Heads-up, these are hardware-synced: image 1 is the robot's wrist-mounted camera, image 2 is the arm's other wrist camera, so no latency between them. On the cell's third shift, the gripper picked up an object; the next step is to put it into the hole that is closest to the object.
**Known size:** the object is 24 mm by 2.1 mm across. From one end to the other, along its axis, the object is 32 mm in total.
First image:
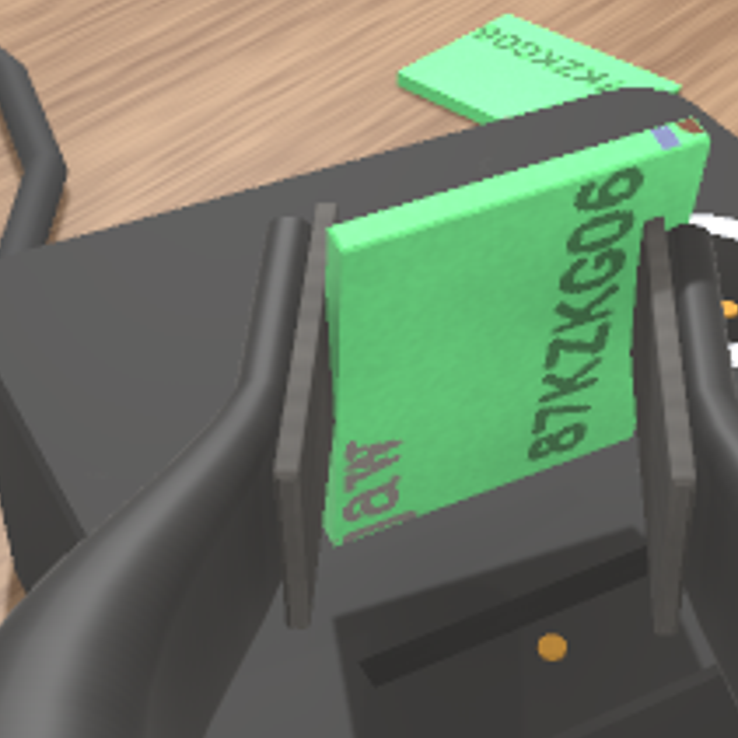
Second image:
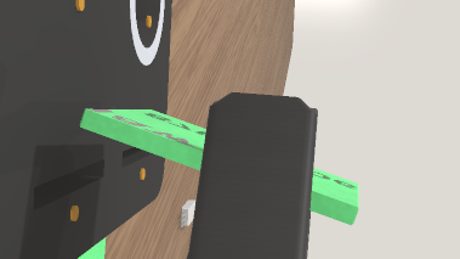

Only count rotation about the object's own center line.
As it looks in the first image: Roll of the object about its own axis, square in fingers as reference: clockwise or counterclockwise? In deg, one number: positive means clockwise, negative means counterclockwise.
-26.9
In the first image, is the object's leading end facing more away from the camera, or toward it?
Away
